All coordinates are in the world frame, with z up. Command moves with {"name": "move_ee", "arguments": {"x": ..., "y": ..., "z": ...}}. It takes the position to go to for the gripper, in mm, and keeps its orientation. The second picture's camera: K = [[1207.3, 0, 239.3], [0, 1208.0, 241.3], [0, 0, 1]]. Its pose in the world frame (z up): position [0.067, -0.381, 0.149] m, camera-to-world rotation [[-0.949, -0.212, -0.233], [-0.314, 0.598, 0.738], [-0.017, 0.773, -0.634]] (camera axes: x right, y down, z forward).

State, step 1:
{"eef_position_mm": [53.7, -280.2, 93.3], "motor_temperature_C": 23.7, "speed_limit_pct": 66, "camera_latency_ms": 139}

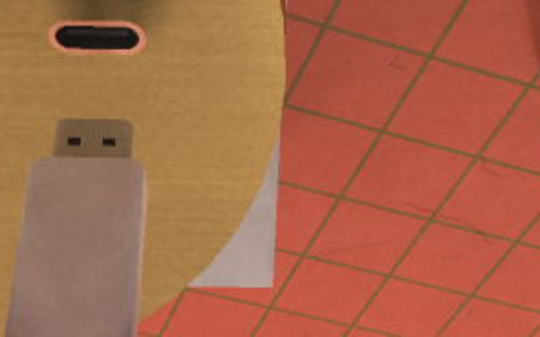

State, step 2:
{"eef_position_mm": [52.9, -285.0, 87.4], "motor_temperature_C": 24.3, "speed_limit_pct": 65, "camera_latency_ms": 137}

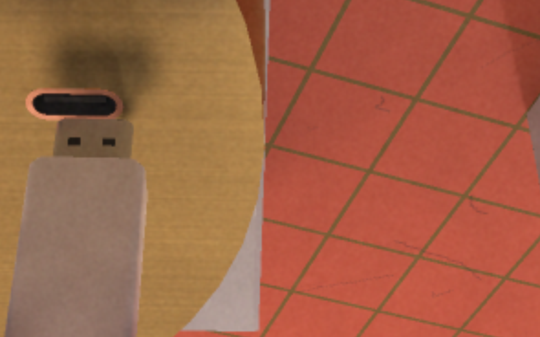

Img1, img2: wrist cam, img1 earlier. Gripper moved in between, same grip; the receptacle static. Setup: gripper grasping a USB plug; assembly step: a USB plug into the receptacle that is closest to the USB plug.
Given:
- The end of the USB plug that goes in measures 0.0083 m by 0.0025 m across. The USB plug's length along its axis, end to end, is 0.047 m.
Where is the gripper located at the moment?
[52.9, -285.0, 87.4]
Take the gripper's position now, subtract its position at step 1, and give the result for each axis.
[-0.8, -4.8, -5.9]
